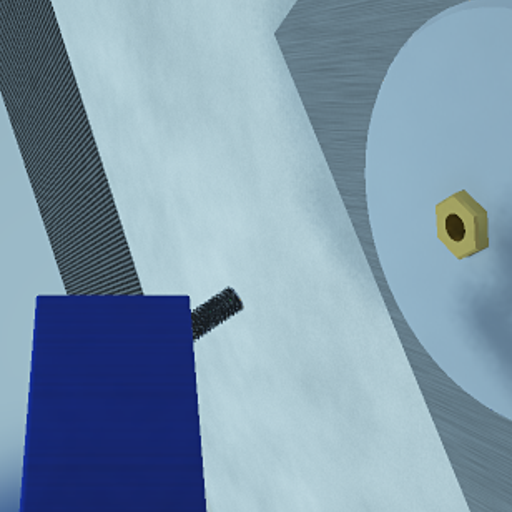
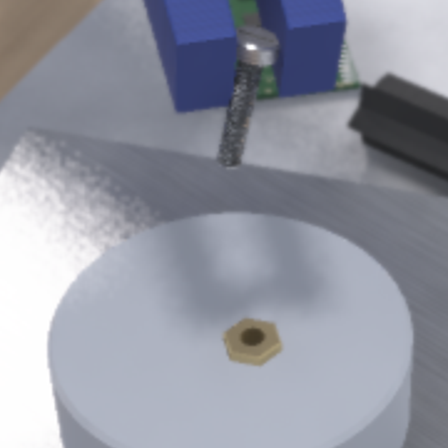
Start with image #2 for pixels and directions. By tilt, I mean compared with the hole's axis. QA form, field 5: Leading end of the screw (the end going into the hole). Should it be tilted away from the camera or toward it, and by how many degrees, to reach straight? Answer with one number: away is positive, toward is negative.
9.9°
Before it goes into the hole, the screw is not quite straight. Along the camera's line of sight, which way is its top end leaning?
Away from the camera
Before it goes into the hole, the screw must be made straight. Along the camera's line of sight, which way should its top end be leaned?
Toward the camera
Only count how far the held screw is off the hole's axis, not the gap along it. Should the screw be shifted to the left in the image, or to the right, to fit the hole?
It should be shifted to the right.
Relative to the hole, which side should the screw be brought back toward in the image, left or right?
Right
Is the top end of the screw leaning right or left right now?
Right
